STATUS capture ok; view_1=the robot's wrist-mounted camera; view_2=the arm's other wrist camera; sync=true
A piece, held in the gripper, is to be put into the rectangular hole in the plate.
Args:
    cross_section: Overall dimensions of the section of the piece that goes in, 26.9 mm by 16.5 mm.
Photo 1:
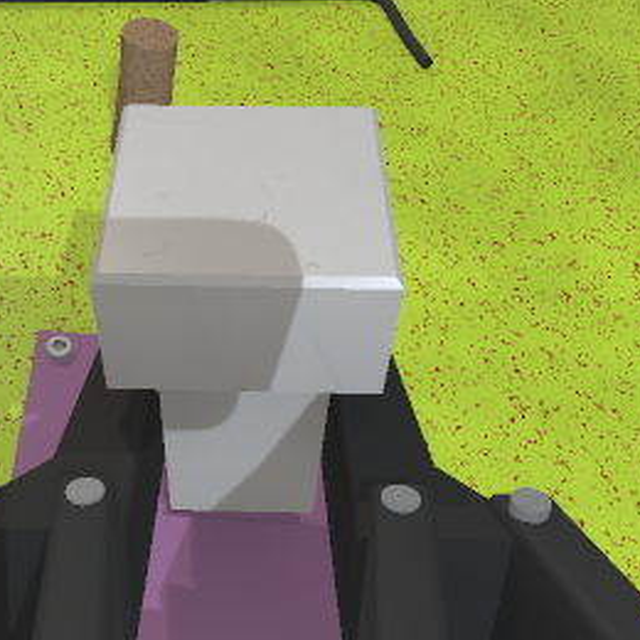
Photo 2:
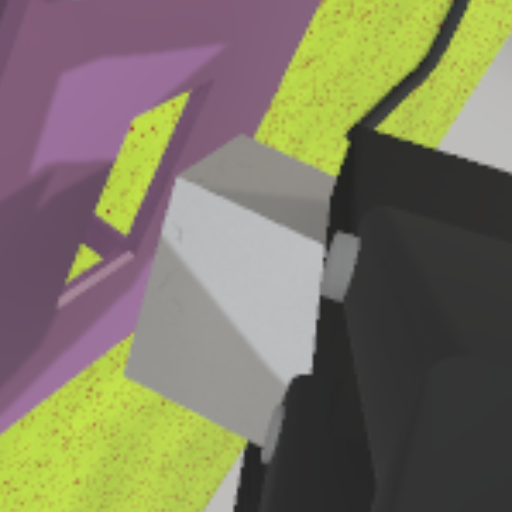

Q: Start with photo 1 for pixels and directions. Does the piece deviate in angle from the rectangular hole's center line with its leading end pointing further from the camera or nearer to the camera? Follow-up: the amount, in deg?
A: 0°

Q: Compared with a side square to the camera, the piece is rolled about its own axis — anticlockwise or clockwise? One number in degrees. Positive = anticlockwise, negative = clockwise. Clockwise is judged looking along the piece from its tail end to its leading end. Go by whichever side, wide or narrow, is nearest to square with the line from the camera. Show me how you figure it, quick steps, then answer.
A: Across its leading end, its midline runs from (174, 472) to (311, 475)
Square to the camera, that would run from (174, 472) to (311, 475)
So it's rolled about 0°
So: 0

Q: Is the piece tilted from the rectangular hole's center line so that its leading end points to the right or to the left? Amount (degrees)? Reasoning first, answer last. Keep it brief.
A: Leading end at (242, 474)
50 mm back along its center line: (245, 294)
If it were straight, that would be at (298, 308)
The difference has a component of 54.0 px to the left
At about 6.63 px/mm, that's 54.0 / 6.63 = 8.1 mm
Its tail end leans asin(8.1 / 50) = 9° that way, so its leading end points to the right
So: 9° right

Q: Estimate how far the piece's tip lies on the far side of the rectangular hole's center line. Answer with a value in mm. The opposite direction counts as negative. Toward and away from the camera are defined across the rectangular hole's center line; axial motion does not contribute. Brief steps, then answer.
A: Photo 1: leading end at (242, 474), rectangular hole at (234, 479)
Photo 2: leading end at (181, 254), rectangular hole at (134, 194)
Let g be the gap along the axis, d the offset away from photo 1's camera, and s the offset to the right in photo 1
s ≈ 1.2 mm
In photo 1 it looks 1.4 mm out along the axis: 0.51 g + 0.86 d - 0.01 s = 1.4
In photo 2 it looks 8.6 mm out along the axis: 0.95 g + 0.29 d + 0.09 s = 8.6
Solving: g = 10.3 mm, d = -4.5 mm
So: -4.5
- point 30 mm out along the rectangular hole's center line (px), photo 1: (261, 397)
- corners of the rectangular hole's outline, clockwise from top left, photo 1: (170, 438), (297, 449), (301, 521), (167, 511)
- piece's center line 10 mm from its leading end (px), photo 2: (256, 290)
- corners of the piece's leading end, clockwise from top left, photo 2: (176, 175), (241, 133), (186, 319), (123, 375)
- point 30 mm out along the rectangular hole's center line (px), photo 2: (335, 335)
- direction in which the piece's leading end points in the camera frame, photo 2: [-0.89, -0.42, 0.17]
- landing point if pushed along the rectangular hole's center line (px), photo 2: (113, 205)
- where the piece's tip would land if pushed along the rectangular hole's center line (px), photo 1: (234, 499)

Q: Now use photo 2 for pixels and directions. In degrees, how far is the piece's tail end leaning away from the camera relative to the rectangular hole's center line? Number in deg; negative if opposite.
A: -3

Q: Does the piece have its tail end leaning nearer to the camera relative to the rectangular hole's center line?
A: yes
